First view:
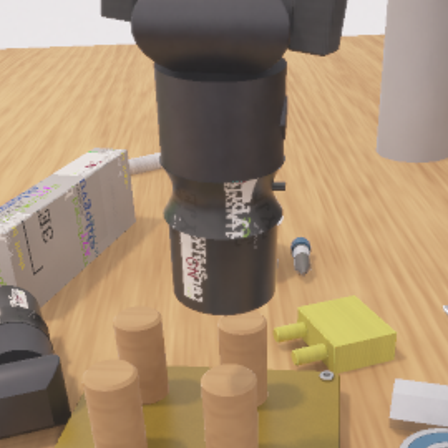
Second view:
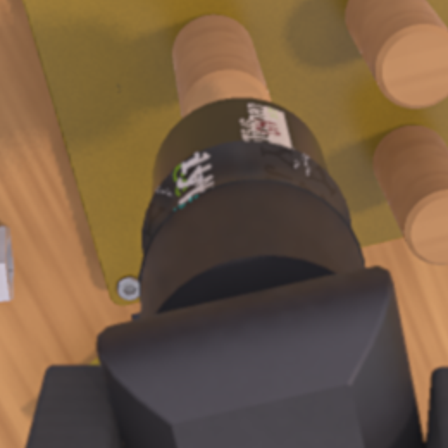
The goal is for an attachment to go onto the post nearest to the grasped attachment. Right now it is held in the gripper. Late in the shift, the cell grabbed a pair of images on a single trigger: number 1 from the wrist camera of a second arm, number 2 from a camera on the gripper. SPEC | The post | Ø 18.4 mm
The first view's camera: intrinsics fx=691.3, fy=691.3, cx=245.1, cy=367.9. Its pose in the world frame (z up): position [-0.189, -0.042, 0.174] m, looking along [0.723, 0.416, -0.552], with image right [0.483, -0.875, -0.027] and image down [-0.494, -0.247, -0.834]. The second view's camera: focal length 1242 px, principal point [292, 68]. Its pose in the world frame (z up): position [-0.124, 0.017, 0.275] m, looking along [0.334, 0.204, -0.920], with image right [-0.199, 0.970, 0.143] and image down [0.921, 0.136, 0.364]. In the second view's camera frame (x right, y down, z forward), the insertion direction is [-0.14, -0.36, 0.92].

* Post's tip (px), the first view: [228, 377]
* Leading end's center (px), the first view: [224, 287]
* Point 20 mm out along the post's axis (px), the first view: [226, 324]
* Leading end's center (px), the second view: [239, 178]
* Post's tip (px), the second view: [227, 114]
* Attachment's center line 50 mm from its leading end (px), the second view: [257, 319]
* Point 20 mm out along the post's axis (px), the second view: [237, 157]
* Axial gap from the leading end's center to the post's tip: 34.1 mm
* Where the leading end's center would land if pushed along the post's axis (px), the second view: [222, 102]
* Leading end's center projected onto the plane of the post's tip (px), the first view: [229, 382]

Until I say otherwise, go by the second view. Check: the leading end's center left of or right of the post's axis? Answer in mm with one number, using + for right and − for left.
-0.5

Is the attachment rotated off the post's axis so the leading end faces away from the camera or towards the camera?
Away

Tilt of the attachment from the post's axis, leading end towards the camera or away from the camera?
Away

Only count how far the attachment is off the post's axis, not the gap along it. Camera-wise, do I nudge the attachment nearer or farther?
farther

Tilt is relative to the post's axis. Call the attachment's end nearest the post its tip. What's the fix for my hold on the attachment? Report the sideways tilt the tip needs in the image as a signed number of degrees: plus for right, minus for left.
-2.2°

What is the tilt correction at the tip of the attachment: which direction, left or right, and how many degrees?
Left, 2.2°
